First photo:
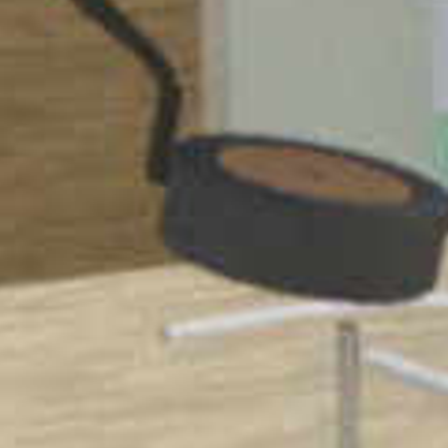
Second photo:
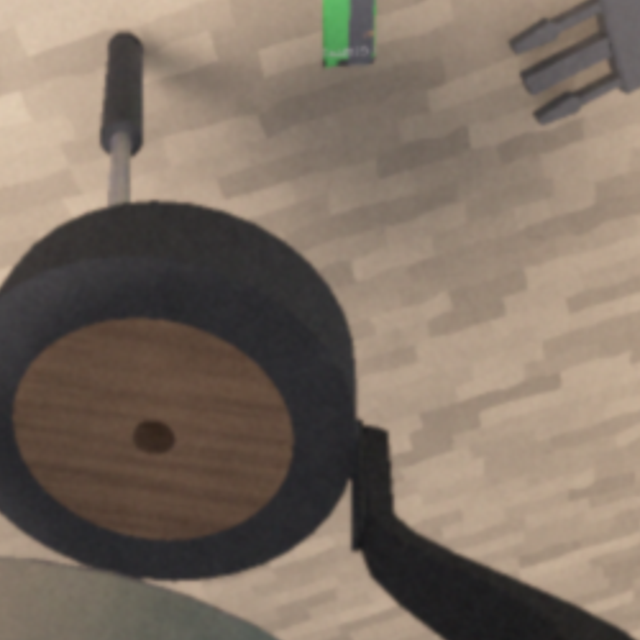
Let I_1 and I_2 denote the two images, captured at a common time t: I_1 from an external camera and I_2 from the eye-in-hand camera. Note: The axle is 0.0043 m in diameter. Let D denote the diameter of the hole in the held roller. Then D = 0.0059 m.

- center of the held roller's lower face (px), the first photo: (297, 260)
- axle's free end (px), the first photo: (347, 326)
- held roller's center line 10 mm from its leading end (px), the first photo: (306, 211)
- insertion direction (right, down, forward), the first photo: [0.02, 0.98, 0.21]
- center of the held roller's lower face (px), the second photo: (175, 364)
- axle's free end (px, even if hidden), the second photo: (114, 300)
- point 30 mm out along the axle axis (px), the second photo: (108, 426)
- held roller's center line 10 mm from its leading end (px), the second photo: (163, 404)
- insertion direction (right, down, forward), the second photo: [-0.16, -0.54, 0.83]
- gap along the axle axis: 13 mm
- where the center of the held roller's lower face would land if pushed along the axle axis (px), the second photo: (172, 317)
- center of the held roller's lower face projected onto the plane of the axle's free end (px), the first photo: (298, 323)
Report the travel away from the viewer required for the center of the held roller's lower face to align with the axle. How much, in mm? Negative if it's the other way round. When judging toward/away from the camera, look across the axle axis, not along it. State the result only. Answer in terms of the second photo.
-3
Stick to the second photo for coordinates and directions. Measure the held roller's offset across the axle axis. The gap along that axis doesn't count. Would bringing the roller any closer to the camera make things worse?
No
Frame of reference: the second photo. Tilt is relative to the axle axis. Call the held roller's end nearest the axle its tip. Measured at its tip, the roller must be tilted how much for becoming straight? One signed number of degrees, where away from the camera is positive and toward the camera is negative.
-3°
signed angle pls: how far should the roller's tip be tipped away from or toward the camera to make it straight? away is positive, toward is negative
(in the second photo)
-3°
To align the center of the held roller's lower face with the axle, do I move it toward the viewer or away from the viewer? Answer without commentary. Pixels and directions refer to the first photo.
toward
